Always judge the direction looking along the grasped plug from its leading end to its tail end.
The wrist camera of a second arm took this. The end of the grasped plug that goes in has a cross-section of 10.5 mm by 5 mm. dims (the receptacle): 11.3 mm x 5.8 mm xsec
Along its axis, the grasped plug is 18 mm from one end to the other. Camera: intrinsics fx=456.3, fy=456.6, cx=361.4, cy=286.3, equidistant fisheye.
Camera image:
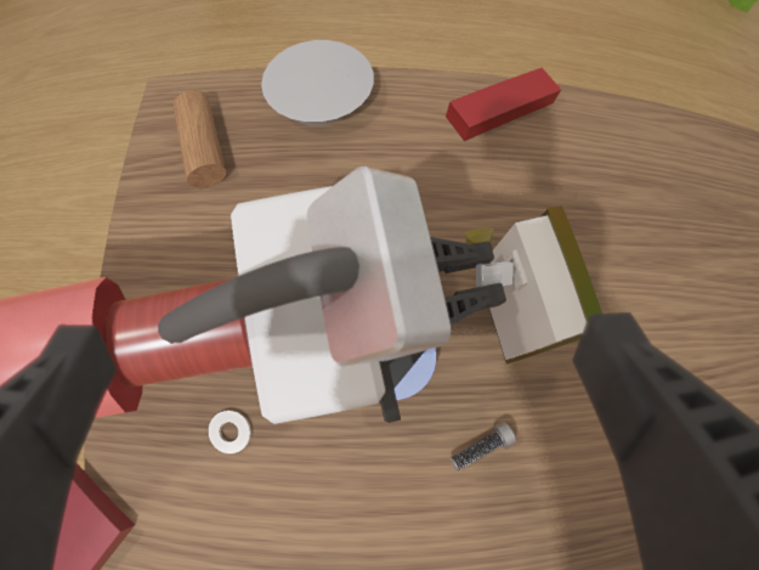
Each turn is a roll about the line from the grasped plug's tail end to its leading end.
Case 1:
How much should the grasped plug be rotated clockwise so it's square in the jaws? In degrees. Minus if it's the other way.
29.1
